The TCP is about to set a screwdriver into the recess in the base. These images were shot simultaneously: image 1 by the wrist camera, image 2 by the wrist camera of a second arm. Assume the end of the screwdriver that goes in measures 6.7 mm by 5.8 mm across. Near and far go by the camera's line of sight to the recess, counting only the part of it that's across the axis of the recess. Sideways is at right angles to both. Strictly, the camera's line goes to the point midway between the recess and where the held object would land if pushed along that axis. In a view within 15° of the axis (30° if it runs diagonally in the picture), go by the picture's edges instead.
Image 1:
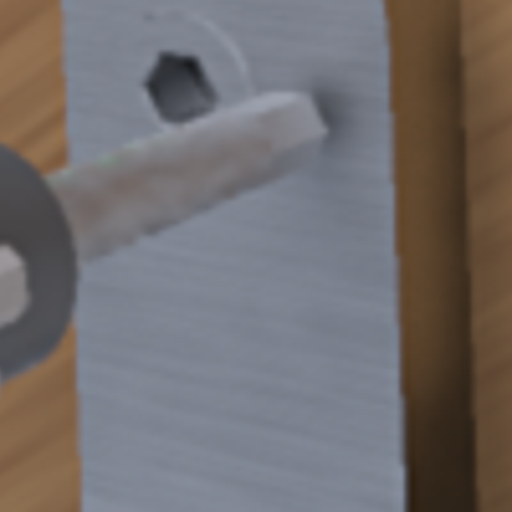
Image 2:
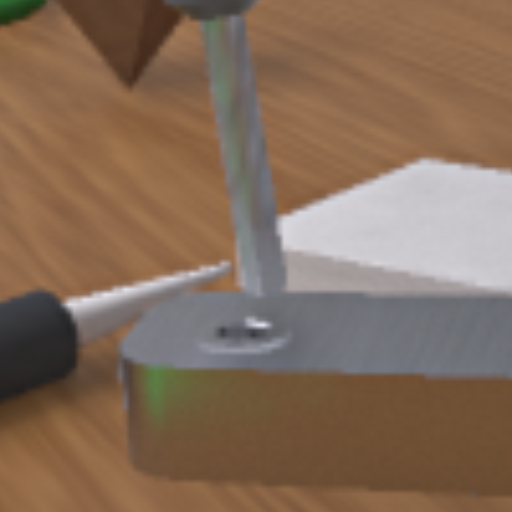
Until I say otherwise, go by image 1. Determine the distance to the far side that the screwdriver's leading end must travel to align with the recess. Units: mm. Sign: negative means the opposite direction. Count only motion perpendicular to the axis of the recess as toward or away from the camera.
10

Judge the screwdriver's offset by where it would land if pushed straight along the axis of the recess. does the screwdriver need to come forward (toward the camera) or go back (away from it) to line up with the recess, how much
back, 10 mm

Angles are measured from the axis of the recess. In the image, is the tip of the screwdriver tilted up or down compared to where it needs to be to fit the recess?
down

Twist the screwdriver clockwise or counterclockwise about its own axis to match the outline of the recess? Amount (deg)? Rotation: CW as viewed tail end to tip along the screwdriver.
2 deg clockwise

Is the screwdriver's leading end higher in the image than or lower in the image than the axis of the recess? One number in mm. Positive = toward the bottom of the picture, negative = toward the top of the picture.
7

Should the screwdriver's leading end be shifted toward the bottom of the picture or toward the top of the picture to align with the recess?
up

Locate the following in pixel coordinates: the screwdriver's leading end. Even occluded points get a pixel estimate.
(294, 126)

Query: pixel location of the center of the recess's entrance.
(178, 92)

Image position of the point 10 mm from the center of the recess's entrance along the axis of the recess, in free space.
(120, 122)

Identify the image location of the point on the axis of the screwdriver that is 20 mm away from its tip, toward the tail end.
(172, 176)

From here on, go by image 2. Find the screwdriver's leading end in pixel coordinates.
(267, 290)

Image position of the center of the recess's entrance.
(242, 329)

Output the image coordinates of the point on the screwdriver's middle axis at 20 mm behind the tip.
(245, 158)

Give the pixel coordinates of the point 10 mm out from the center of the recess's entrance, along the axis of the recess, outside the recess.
(236, 261)

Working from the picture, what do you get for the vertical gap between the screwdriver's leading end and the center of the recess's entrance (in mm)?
2

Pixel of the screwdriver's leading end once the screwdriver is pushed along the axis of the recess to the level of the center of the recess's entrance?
(268, 301)

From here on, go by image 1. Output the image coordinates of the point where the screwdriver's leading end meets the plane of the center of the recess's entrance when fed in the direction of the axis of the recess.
(303, 121)
